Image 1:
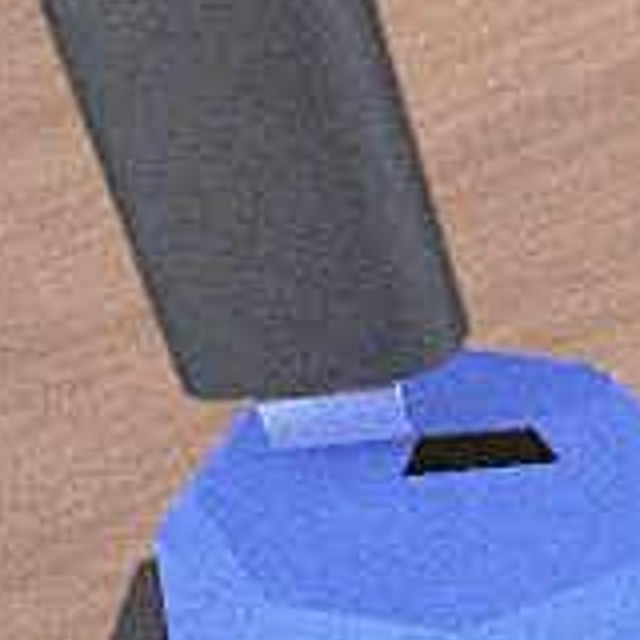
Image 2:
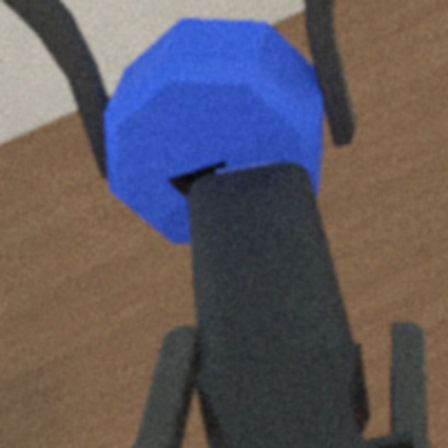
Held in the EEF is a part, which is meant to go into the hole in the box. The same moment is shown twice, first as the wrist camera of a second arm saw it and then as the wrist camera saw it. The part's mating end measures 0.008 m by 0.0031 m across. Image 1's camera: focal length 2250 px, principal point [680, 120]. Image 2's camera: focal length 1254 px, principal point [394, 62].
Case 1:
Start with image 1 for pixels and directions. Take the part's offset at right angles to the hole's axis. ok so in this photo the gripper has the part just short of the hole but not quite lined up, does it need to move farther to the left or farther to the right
farther to the right
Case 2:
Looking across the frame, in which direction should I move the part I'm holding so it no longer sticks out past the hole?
To the right.
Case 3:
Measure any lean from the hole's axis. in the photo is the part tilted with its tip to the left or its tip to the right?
right
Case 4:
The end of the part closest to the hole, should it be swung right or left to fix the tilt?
It should be swung left.
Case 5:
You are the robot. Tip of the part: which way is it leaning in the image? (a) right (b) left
a
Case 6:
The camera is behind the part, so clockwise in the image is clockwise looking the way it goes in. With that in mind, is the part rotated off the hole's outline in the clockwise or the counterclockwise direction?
It's rotated off in the clockwise direction.
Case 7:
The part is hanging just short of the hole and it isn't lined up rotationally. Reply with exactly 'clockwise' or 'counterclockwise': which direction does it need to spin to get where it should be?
counterclockwise
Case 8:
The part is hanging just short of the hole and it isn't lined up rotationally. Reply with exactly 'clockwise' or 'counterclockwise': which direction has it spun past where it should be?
clockwise
